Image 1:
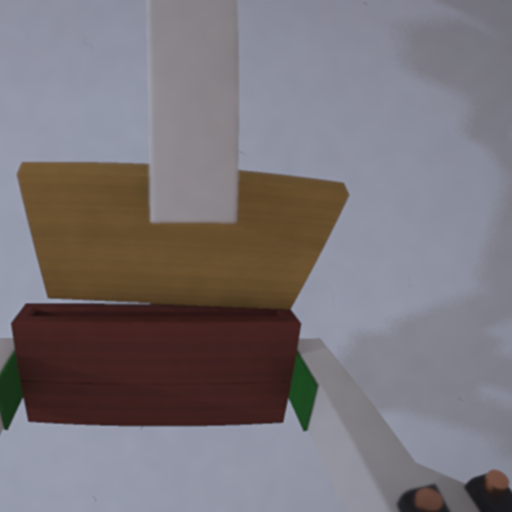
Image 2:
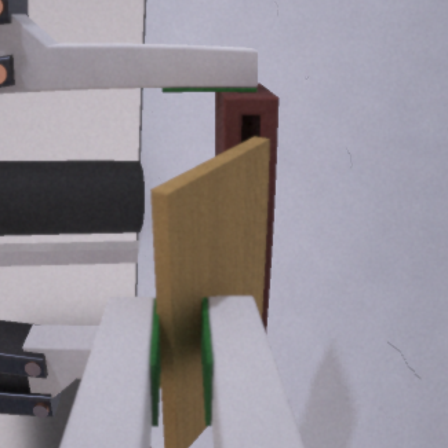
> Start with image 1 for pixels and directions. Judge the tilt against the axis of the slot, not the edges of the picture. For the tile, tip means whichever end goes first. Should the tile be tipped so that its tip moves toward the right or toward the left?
Its tip should move toward the right.
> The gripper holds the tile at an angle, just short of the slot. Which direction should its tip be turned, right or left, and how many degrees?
Right, 4 degrees
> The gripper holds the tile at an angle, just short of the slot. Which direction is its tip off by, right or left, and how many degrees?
Left, 4 degrees
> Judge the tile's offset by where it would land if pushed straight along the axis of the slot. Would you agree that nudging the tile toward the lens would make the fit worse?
No
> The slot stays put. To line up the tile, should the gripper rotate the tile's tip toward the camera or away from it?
Rotate the tip 33° toward the camera.
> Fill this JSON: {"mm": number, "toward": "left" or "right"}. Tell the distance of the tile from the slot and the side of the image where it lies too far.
{"mm": 3.5, "toward": "right"}
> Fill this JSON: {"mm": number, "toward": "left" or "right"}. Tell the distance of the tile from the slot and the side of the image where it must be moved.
{"mm": 3.5, "toward": "left"}
